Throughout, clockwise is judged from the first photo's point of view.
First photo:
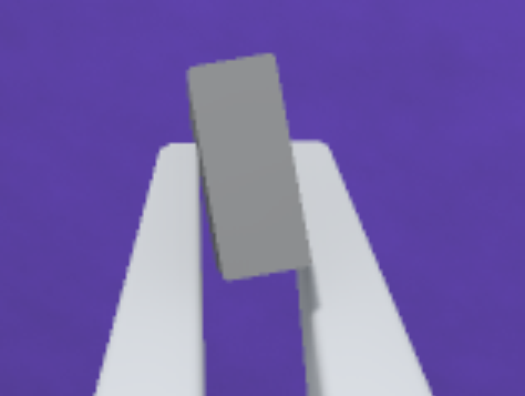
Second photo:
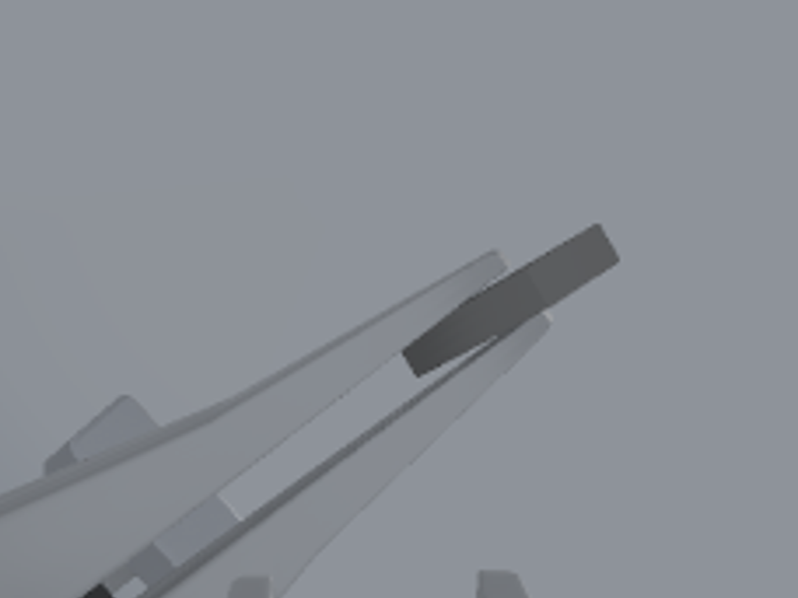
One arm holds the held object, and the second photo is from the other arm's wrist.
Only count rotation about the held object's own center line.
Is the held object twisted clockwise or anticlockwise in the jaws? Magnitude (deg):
9° anticlockwise
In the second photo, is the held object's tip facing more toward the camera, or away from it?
toward
